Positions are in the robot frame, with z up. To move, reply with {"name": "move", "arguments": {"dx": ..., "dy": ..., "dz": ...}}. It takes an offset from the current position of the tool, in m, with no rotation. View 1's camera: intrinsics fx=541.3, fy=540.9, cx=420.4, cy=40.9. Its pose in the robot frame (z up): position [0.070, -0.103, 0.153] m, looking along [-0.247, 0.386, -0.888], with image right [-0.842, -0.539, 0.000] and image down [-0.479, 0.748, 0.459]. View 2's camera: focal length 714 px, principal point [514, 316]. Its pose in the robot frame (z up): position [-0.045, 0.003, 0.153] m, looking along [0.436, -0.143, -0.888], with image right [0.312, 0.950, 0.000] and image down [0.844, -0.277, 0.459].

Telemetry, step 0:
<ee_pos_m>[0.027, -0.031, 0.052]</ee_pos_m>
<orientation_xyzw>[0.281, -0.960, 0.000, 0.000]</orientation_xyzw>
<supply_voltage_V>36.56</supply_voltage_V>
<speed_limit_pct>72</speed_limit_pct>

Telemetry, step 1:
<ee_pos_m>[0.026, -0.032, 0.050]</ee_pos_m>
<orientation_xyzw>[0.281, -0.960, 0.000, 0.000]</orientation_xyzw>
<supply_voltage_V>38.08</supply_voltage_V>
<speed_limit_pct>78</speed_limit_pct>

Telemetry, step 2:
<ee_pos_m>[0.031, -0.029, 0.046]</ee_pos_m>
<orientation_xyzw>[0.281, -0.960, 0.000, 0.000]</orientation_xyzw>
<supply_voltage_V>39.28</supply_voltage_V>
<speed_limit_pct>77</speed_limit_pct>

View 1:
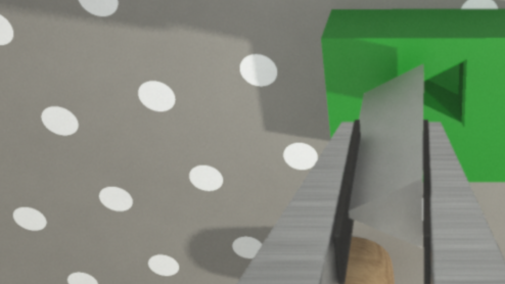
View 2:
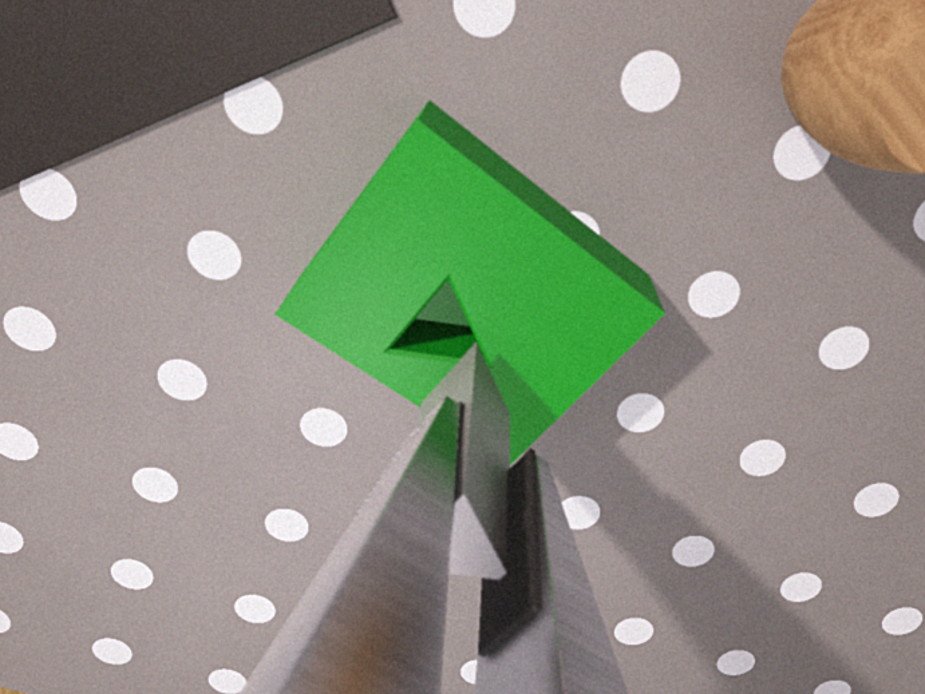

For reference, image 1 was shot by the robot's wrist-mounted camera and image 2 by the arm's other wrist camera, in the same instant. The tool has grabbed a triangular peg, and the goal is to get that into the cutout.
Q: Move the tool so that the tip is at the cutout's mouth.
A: {"name": "move", "arguments": {"dx": -0.011, "dy": -0.003, "dz": -0.006}}
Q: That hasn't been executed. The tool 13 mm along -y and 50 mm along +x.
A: {"name": "move", "arguments": {"dx": 0.050, "dy": -0.013, "dz": 0.000}}
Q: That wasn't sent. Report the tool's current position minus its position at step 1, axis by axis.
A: [0.005, 0.003, -0.004]
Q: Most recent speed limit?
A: 77%
